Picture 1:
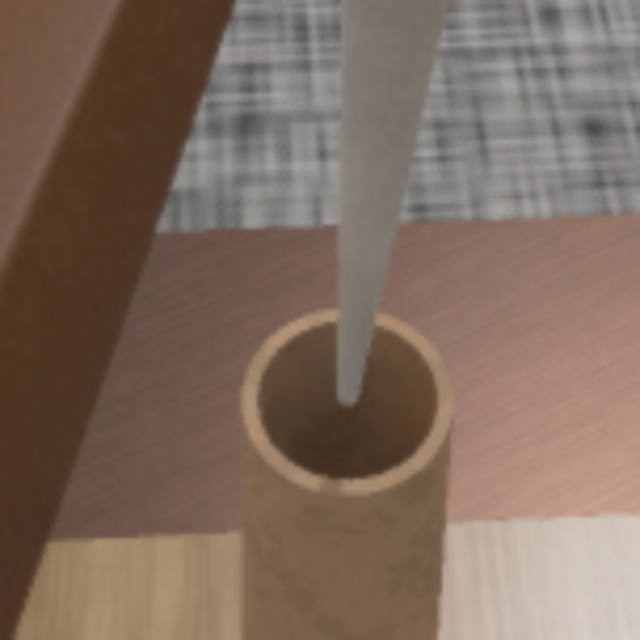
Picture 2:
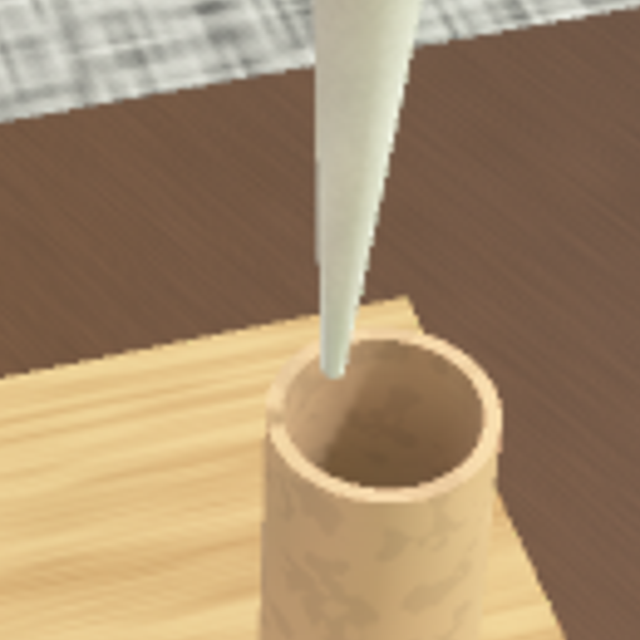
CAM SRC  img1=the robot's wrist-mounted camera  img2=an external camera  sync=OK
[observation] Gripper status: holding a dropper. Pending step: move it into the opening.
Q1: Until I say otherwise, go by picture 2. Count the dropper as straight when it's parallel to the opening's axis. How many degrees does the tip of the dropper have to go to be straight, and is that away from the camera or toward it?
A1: 3.1°, toward the camera
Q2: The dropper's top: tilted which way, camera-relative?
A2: Toward the camera.
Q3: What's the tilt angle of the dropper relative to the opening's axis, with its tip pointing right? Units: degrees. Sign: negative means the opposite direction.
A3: -1.6
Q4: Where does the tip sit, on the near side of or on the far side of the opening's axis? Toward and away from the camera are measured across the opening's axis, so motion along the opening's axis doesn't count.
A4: Near side
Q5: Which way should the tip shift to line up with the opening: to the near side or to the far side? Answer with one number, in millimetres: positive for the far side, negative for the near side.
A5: 1.2
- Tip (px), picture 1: (347, 395)
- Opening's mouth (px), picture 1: (347, 397)
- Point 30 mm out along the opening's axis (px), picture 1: (355, 152)
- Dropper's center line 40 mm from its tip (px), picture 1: (389, 44)
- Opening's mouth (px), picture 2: (383, 412)
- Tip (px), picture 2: (332, 369)
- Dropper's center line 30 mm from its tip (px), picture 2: (357, 99)
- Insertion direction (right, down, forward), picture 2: [-0.03, 0.75, 0.67]
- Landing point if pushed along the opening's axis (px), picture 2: (330, 420)
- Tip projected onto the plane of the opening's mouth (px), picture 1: (346, 441)
